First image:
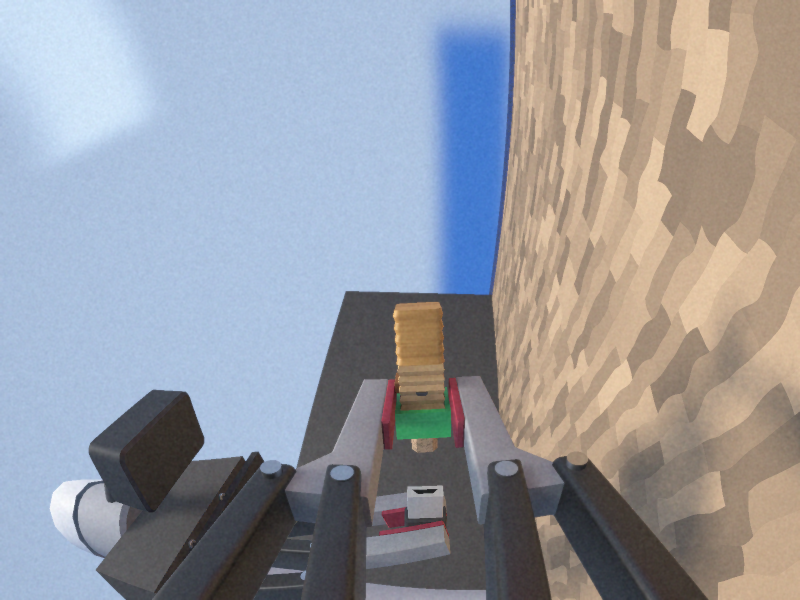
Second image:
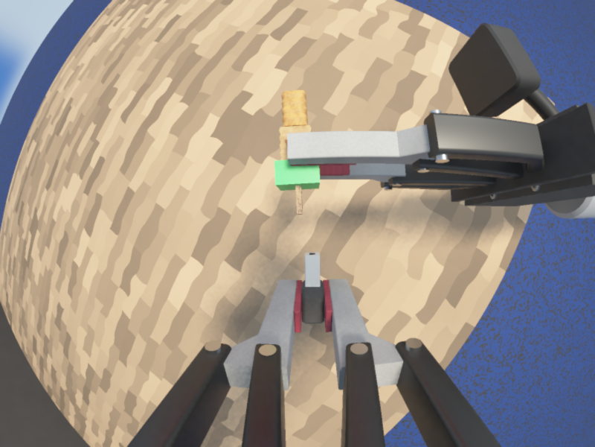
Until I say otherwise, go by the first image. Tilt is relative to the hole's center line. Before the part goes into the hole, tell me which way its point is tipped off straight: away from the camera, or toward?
Toward
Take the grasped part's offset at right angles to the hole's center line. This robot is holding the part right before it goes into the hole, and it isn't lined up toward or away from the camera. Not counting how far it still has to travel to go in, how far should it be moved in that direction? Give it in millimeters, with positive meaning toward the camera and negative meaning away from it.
+5 mm
